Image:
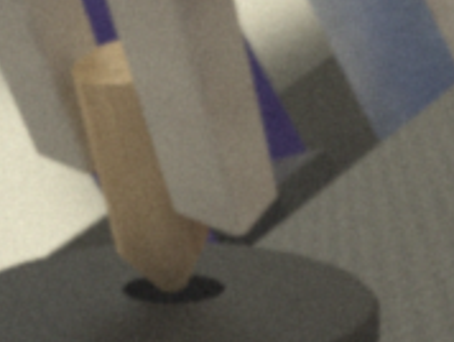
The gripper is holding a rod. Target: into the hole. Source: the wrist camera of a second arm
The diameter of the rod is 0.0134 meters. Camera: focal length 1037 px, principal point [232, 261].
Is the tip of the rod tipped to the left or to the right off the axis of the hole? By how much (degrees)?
right, 9°
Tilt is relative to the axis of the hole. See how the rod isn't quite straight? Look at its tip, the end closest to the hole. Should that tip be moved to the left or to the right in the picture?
Left
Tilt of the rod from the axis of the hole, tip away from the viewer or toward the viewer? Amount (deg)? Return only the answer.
away, 19°
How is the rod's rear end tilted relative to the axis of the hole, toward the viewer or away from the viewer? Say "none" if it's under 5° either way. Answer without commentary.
toward
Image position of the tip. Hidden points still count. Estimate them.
[172, 282]
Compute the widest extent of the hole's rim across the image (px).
103 px
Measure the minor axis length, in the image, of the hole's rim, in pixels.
30 px
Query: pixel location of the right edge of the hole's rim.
[225, 287]
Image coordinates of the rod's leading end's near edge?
[173, 291]
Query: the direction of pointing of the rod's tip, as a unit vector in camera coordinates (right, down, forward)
[0.14, 0.81, 0.57]
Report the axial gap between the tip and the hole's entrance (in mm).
1 mm
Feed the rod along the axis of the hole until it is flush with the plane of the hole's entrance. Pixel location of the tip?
[172, 288]
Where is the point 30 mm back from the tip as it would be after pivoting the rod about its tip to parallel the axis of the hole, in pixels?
[169, 76]
